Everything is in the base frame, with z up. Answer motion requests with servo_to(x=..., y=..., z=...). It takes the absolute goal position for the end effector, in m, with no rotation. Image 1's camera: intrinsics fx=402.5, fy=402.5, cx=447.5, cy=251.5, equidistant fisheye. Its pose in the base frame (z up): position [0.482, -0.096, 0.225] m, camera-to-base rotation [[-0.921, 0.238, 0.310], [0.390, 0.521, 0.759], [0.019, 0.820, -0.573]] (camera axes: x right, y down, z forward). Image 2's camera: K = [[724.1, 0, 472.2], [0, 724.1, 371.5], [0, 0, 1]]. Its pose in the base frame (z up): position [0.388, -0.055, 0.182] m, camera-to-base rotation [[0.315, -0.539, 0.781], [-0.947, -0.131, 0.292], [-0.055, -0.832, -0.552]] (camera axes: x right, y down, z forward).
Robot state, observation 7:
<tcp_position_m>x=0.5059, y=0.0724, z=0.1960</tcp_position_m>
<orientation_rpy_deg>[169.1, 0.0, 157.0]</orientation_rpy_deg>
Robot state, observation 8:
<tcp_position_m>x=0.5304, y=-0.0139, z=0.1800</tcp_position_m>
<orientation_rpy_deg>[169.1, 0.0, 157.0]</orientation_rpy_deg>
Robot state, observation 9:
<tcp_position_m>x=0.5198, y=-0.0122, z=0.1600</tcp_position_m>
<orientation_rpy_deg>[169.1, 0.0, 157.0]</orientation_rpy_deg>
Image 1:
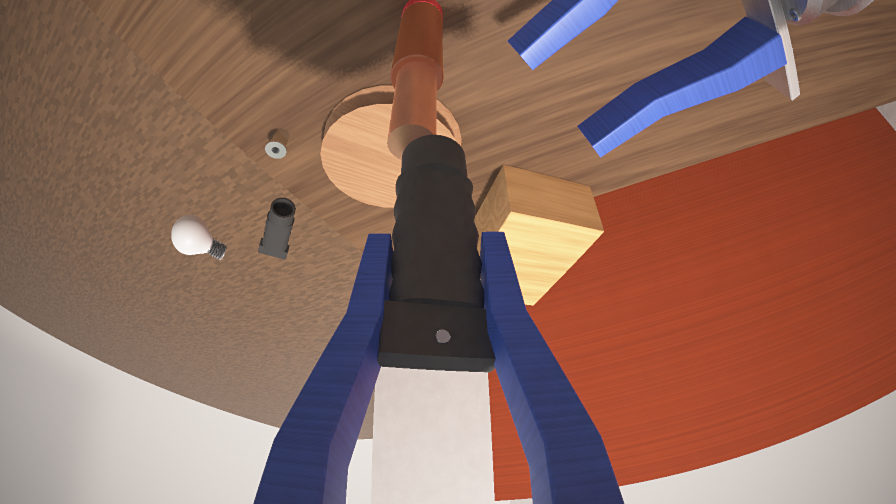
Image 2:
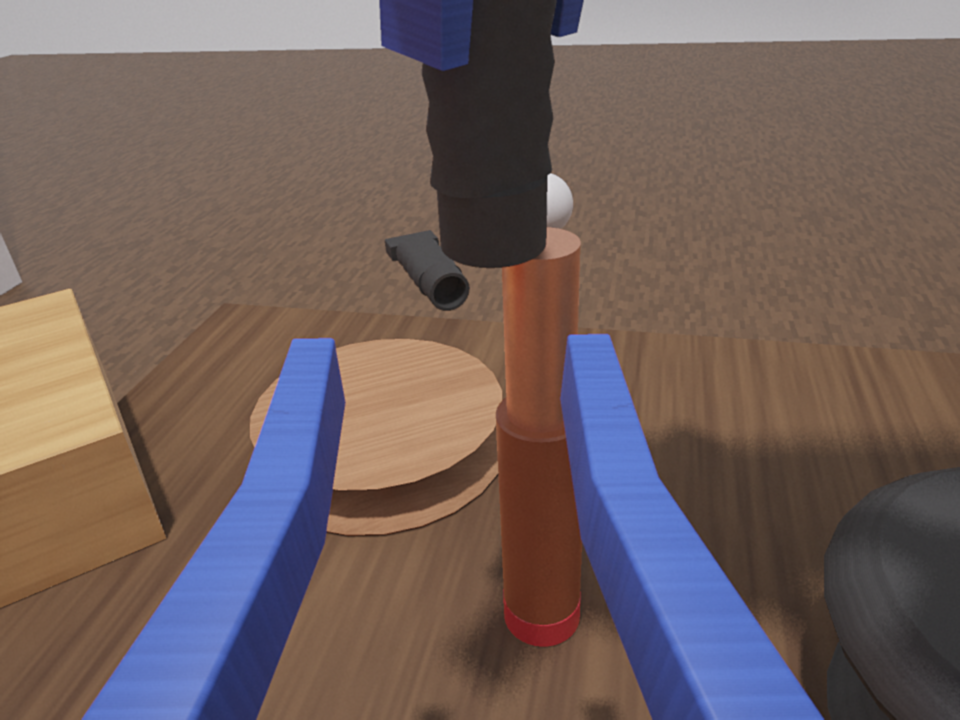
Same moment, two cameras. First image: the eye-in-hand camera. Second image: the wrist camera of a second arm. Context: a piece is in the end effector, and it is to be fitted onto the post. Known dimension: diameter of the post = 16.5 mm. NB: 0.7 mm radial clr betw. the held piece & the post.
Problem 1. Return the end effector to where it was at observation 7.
servo_to(x=0.5059, y=0.0724, z=0.1960)
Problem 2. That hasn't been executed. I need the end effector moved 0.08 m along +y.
servo_to(x=0.5198, y=0.0678, z=0.1600)
